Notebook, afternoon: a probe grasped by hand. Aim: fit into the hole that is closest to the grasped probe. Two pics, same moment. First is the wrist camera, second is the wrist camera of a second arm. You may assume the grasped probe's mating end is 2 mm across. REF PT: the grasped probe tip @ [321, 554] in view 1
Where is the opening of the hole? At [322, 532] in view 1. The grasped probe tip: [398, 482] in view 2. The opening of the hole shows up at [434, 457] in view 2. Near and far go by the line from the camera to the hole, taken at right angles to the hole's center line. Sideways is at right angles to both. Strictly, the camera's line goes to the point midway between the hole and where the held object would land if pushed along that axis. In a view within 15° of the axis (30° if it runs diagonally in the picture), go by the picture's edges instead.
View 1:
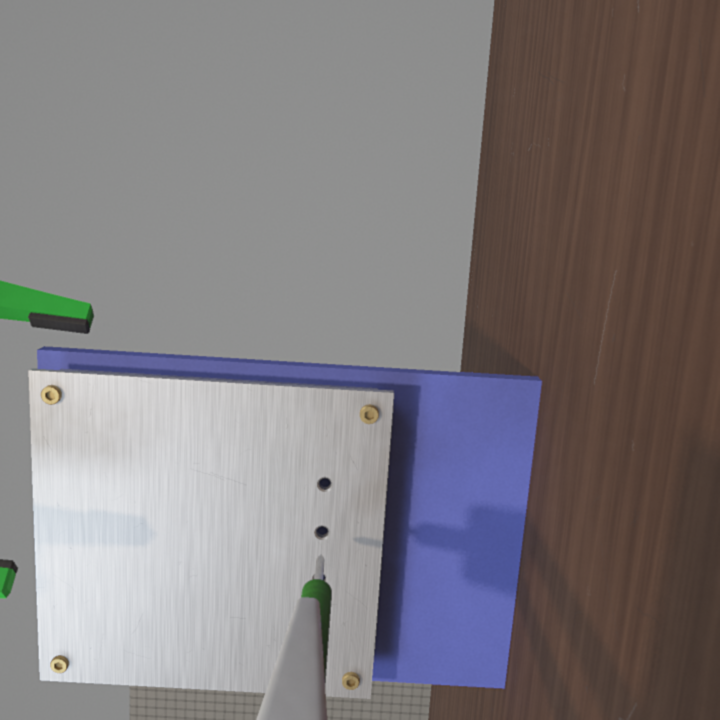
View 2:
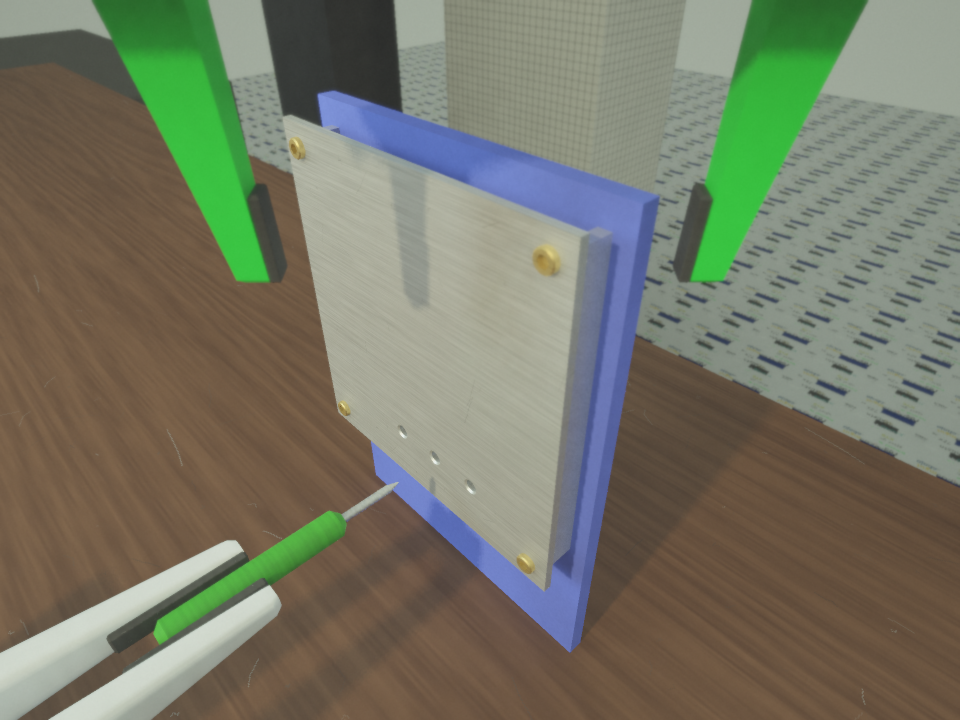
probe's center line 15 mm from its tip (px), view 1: [317, 587]

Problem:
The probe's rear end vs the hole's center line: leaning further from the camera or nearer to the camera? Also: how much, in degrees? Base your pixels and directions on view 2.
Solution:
0°
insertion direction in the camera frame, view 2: [0.73, -0.41, 0.55]
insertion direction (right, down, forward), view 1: [0.00, -0.23, 0.97]
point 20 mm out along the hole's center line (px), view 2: [367, 501]

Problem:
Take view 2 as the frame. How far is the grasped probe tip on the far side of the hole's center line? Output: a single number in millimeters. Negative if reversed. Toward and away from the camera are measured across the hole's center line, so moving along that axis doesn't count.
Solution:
0.3
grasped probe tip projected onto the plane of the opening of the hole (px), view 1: [323, 532]

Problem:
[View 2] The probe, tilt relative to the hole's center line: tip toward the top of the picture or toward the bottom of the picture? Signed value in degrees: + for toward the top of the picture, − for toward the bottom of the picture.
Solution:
0
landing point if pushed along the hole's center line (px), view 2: [434, 458]
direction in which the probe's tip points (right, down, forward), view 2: [0.72, -0.42, 0.55]
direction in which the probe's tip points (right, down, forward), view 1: [0.00, -0.22, 0.97]
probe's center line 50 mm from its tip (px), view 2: [191, 619]
